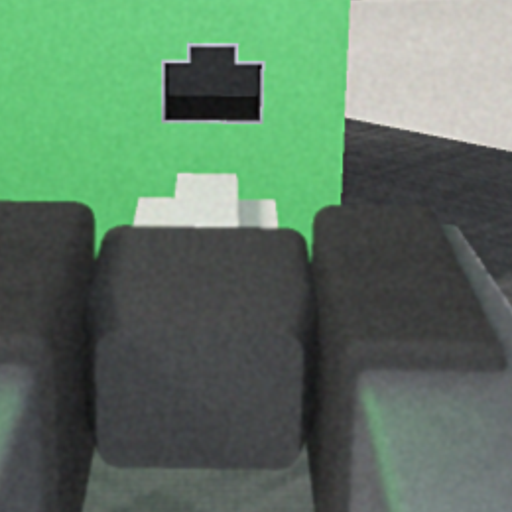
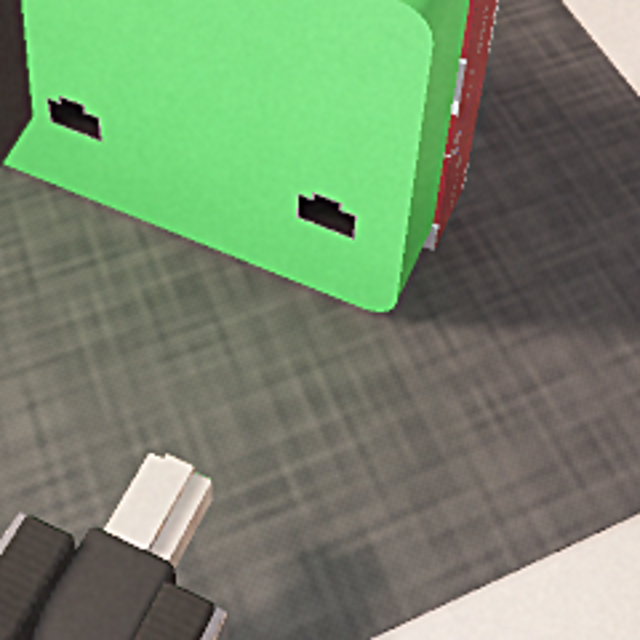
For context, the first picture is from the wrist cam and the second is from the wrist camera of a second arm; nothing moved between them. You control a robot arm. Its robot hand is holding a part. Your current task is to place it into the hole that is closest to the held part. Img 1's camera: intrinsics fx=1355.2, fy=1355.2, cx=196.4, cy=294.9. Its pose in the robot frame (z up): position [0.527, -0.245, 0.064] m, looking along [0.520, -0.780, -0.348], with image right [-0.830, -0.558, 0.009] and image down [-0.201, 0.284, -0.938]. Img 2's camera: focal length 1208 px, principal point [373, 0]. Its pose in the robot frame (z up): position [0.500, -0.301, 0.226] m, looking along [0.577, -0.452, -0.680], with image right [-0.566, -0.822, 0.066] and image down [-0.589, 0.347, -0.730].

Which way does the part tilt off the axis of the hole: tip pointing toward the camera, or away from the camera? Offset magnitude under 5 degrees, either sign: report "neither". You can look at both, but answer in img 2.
neither

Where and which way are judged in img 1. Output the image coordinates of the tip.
[206, 234]

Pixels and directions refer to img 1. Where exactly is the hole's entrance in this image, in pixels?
[212, 92]

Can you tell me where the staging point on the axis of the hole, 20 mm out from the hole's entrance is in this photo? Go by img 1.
[210, 128]

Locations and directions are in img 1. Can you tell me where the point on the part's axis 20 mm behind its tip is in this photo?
[202, 318]

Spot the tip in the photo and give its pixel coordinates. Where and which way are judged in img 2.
[181, 474]

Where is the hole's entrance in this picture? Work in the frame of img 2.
[326, 216]

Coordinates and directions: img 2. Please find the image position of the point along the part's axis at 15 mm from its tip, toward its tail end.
[135, 557]

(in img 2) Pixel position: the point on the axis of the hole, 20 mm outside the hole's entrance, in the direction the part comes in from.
[282, 293]

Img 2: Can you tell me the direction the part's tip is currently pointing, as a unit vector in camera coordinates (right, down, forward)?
[0.39, -0.61, 0.69]

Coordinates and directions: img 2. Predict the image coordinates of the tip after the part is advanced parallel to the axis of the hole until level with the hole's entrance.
[326, 217]

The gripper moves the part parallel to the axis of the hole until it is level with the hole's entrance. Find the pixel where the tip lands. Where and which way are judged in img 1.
[212, 93]
